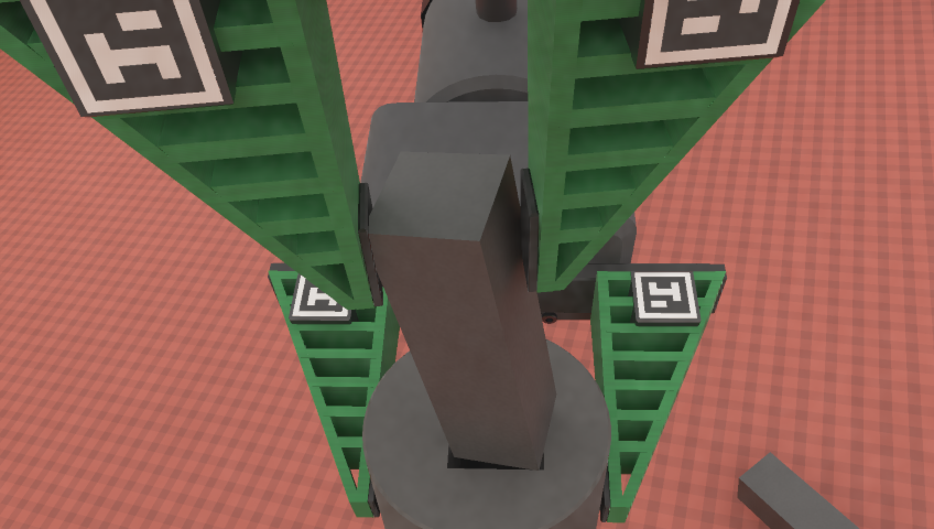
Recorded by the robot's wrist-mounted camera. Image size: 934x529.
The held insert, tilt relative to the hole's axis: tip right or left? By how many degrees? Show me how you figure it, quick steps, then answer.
Tip at (506, 425)
50 mm back along its center line: (461, 274)
If it were straight, that would be at (503, 269)
The difference has a component of 41.9 px left
At about 5.84 px/mm, that's 41.9 / 5.84 = 7.2 mm
Its rear end leans asin(7.2 / 50) = 8° that way, so its tip points right
Answer: 8° right
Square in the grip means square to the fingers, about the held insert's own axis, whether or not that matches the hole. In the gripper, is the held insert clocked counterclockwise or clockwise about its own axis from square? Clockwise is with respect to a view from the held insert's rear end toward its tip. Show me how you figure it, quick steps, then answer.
Across its tip, its midline runs from (465, 419) to (548, 431)
Square in the fingers, that would run from (464, 432) to (548, 417)
So it's rolled about 20° clockwise
Answer: clockwise
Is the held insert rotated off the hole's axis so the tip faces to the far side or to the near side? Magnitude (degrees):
1° to the far side
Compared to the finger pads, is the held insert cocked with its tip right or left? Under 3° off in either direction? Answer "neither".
right
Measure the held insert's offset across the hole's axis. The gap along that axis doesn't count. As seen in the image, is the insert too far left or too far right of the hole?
Too far right
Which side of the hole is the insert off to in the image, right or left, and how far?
Right, 2.2 mm
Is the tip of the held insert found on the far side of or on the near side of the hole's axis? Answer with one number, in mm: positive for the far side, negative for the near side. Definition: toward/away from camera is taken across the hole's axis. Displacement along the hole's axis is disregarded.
-0.8
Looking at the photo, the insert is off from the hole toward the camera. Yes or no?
Yes
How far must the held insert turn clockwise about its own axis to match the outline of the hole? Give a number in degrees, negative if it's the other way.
-13
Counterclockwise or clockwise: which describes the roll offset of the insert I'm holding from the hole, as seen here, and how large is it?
Clockwise, 13°.
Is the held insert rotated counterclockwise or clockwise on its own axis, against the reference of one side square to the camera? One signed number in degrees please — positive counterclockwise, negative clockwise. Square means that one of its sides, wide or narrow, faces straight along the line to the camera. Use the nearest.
-28
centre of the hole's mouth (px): (496, 426)
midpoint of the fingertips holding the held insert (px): (453, 275)
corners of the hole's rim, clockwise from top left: (452, 387), (542, 388), (544, 470), (447, 468)
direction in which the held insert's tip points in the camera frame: [0.18, 0.66, 0.73]
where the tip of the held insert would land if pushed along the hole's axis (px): (506, 429)
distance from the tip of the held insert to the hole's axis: 2.3 mm
